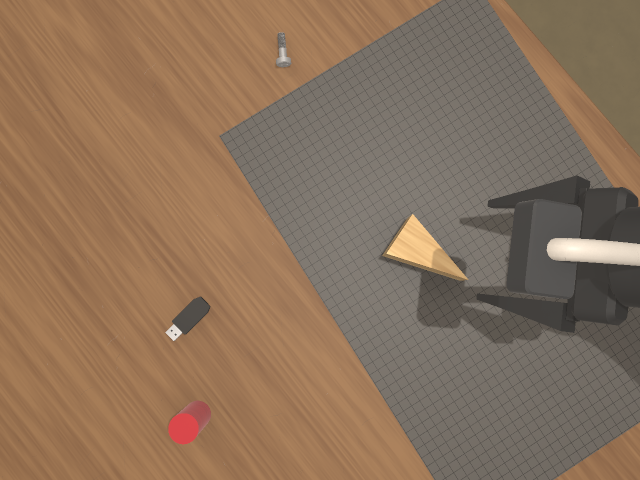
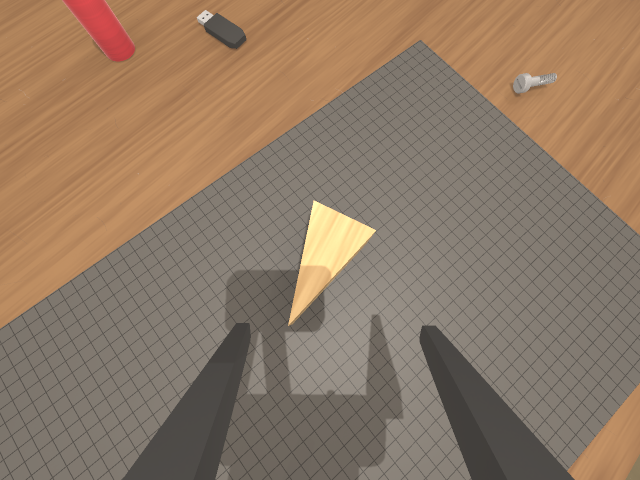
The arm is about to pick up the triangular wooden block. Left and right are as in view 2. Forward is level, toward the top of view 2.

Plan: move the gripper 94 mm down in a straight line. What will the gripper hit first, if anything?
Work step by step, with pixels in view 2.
Path of the gripper's tip: (335, 330) to (326, 324)
Height above the table: 79 mm to -15 mm
After 77 mm, a finger hits the table at (267, 328).
Answer: The table
